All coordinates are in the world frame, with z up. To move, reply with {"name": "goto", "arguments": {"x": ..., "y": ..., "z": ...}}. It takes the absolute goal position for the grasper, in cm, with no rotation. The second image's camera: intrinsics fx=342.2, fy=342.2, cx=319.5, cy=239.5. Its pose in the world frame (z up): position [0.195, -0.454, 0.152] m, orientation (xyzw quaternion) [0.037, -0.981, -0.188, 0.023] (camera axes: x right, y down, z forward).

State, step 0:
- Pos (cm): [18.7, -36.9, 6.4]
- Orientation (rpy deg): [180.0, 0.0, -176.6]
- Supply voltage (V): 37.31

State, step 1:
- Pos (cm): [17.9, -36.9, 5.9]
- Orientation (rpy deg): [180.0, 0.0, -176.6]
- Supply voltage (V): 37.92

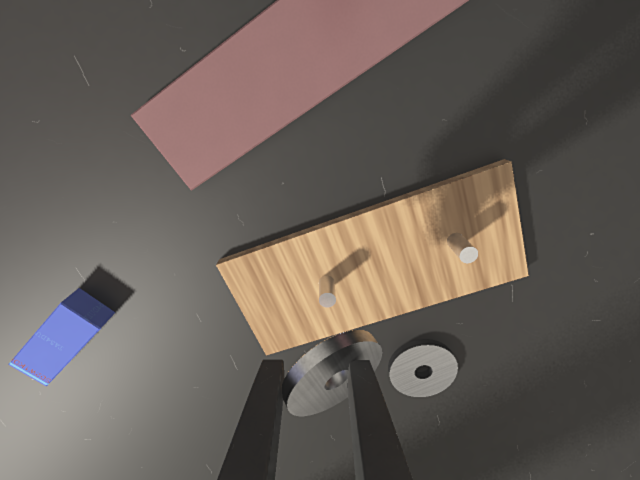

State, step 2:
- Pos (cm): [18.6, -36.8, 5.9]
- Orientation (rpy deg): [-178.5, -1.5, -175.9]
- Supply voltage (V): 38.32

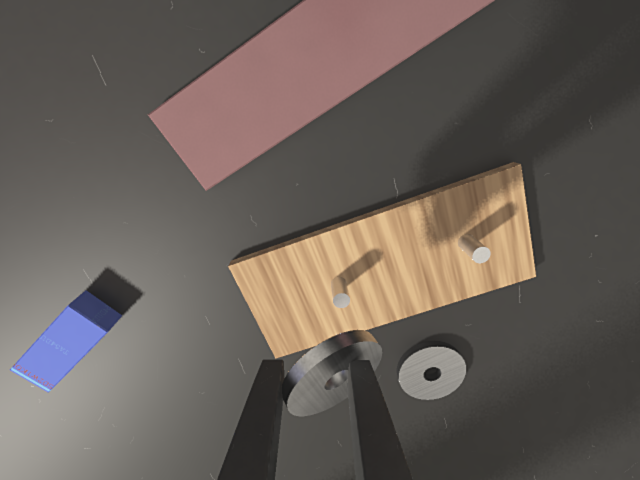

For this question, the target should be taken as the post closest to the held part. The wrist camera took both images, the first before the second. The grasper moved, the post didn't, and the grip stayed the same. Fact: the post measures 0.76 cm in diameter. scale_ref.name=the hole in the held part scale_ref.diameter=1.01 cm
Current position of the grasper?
[18.6, -36.8, 5.9]
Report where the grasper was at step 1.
[17.9, -36.9, 5.9]
